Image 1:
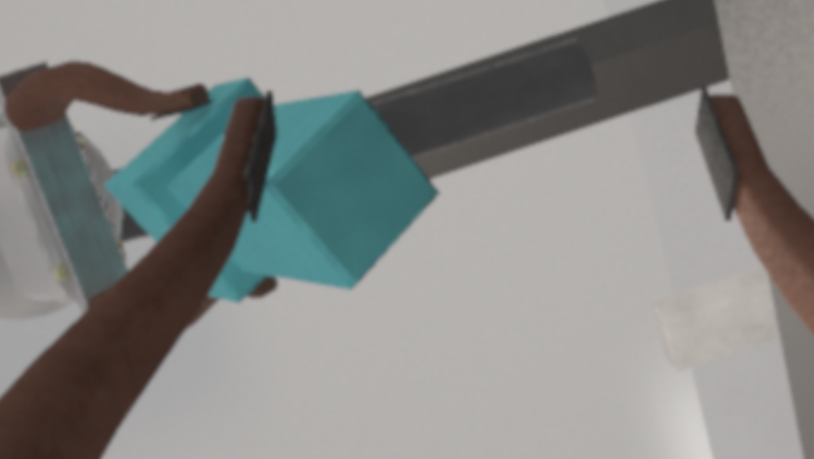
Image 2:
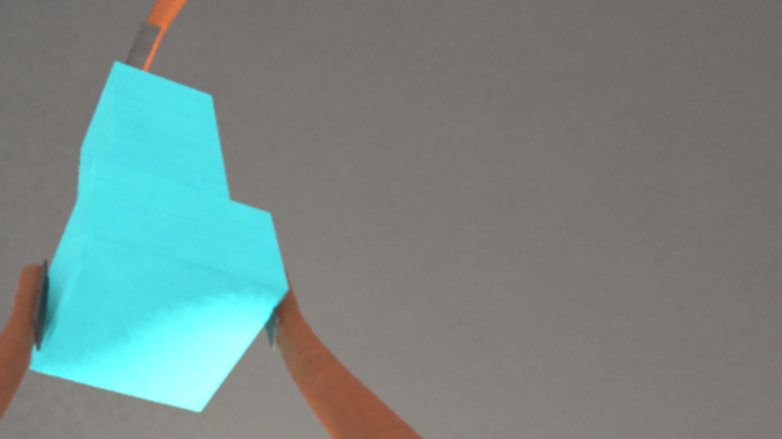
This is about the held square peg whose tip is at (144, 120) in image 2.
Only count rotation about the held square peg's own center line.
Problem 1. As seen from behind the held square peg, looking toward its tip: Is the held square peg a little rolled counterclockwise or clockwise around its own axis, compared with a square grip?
Clockwise
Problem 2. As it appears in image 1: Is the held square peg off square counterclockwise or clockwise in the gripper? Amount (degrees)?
Counterclockwise, 21°
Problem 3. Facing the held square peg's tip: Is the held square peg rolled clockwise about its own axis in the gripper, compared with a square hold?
No
